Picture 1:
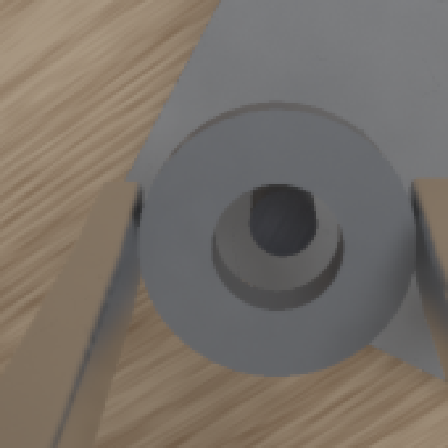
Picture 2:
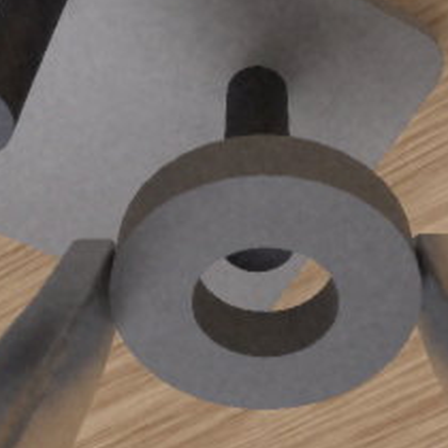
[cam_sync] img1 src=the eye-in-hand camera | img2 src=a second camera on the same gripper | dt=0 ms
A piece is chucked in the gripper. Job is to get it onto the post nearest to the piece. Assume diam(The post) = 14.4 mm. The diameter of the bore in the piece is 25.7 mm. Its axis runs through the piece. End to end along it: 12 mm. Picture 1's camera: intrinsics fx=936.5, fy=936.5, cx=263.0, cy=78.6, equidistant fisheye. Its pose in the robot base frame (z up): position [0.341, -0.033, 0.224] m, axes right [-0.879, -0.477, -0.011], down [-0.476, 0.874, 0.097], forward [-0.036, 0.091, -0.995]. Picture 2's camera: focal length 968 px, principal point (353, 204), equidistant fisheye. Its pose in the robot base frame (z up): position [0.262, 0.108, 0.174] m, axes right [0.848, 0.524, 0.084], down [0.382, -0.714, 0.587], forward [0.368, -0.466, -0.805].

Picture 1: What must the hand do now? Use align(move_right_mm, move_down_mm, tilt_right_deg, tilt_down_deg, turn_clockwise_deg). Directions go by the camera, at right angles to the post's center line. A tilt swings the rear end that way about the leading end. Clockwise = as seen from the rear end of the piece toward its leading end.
align(1.3, -0.3, 0, 0, 0)
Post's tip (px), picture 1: (283, 224)
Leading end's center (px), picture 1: (277, 232)
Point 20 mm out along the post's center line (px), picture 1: (284, 250)
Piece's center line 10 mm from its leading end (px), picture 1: (277, 245)
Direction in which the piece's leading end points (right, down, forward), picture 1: [0.01, -0.10, 1.00]
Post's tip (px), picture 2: (257, 243)
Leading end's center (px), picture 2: (265, 259)
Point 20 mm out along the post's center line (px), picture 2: (258, 314)
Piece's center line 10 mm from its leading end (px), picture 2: (265, 295)
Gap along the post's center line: 5.4 mm
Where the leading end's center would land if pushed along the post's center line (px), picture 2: (264, 241)
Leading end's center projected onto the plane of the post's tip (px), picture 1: (277, 225)
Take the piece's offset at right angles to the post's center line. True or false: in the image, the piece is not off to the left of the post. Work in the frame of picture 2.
True
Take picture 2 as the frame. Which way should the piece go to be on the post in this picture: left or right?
left
